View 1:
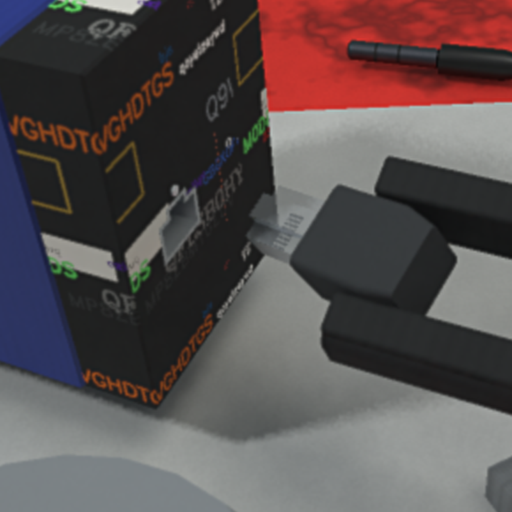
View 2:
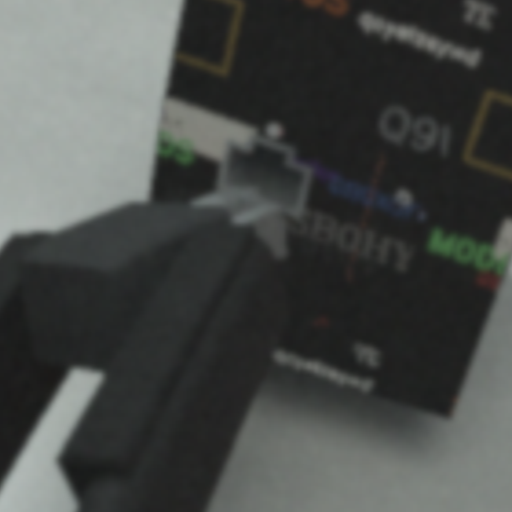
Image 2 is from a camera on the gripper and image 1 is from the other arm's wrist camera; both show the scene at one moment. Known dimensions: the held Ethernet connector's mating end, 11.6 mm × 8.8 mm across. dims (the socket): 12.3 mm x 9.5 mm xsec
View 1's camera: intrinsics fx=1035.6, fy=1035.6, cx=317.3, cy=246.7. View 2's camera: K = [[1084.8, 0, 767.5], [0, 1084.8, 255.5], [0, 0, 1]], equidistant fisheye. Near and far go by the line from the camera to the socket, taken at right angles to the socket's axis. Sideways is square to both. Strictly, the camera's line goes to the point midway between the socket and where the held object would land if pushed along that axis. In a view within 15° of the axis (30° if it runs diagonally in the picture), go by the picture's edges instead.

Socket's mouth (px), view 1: (180, 225)
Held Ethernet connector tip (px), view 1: (270, 219)
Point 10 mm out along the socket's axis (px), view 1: (225, 237)
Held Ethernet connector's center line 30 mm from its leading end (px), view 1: (394, 265)
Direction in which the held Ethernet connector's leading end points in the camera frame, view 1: [-0.73, -0.28, 0.63]
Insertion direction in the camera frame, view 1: [-0.91, -0.24, 0.33]
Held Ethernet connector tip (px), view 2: (250, 227)
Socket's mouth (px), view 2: (263, 178)
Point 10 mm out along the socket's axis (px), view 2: (241, 213)
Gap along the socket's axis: 18.0 mm
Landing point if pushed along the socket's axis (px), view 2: (289, 162)
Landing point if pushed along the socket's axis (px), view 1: (186, 197)
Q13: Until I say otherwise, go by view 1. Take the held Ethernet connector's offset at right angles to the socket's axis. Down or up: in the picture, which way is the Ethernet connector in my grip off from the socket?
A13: up
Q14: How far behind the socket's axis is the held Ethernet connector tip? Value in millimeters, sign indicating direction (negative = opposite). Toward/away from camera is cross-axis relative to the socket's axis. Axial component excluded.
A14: -0.5
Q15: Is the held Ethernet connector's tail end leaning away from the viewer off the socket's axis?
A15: No
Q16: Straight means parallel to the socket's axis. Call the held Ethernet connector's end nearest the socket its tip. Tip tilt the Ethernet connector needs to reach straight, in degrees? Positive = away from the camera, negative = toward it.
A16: -20°
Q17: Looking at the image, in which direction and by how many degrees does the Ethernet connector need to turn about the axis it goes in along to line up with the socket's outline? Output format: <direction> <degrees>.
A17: clockwise 24
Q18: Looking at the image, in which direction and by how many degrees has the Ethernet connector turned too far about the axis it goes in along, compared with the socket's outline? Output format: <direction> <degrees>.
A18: counterclockwise 24
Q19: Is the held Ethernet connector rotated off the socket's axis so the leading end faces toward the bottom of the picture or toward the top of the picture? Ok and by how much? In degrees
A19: Up, 5°
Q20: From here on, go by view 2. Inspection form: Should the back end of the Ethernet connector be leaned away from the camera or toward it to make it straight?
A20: The back end should be leaned 5° away from the camera.
